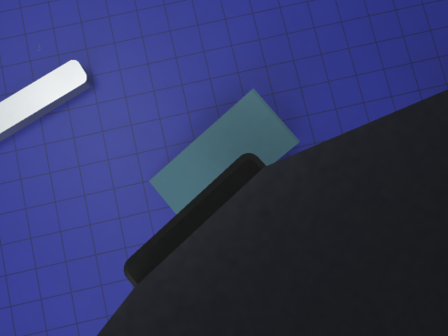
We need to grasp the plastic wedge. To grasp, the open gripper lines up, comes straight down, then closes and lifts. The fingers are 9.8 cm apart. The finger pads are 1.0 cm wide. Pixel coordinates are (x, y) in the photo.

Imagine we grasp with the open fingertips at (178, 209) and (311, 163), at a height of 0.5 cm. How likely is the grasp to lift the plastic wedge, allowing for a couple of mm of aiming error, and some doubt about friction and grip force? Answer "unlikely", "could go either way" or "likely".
unlikely
